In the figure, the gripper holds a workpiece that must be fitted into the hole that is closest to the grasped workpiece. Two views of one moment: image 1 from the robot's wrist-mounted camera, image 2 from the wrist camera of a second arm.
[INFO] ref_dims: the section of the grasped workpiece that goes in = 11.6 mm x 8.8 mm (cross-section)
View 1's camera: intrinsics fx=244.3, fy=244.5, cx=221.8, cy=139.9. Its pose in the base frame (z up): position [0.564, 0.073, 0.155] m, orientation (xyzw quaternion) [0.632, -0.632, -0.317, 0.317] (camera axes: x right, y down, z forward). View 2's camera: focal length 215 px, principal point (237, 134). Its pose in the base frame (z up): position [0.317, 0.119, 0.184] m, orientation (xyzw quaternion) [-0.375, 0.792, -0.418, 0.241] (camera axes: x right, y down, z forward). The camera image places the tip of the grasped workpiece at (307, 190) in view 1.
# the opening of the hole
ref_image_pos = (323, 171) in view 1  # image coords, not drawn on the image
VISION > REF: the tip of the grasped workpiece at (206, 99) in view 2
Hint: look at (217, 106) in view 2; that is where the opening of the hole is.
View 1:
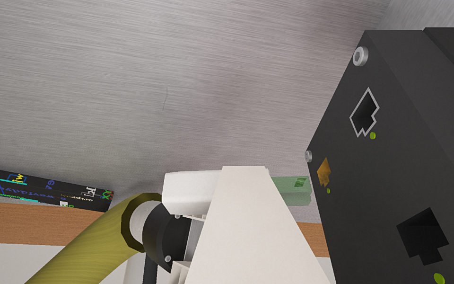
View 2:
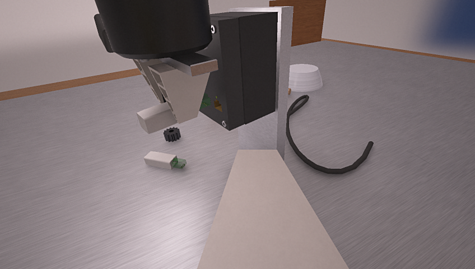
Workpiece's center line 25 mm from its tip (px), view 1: (244, 191)
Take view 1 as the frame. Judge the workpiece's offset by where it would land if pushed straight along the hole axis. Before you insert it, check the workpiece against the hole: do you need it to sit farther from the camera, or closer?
Farther
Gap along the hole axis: 9.1 mm
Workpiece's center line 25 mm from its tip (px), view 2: (180, 109)
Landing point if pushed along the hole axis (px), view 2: (215, 96)
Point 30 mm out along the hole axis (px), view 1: (252, 171)
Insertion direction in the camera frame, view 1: [1.00, 0.00, 0.00]
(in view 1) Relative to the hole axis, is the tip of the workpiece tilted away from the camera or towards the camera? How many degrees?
3° towards
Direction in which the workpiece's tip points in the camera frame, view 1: [1.00, -0.04, -0.05]
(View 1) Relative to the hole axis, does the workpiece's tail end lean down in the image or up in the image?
Down
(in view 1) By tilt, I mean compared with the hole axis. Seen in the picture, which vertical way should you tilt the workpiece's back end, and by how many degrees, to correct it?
Up, 2°
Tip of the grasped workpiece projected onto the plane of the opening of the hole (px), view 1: (330, 190)
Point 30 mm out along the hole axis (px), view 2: (187, 117)
